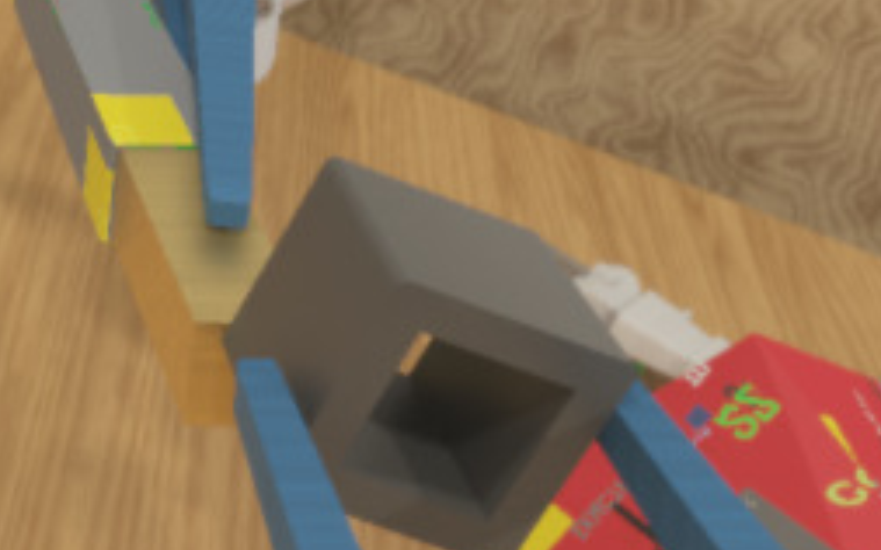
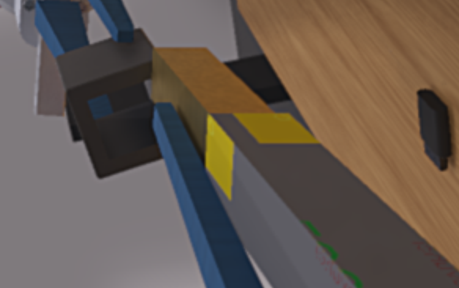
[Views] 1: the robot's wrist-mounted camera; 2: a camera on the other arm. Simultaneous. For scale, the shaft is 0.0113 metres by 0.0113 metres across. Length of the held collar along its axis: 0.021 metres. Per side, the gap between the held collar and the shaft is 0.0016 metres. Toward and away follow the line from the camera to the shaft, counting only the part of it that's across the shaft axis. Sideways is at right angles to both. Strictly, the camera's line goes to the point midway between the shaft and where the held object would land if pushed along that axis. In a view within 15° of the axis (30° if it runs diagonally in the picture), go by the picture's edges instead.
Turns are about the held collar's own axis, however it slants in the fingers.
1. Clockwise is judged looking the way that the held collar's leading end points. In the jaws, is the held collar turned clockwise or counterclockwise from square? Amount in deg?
Clockwise, 23°

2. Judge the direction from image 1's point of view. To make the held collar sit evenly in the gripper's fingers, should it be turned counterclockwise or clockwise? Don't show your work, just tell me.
Counterclockwise

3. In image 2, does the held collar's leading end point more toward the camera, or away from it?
Toward

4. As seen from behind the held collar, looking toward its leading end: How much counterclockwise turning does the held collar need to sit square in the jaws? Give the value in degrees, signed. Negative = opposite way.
23
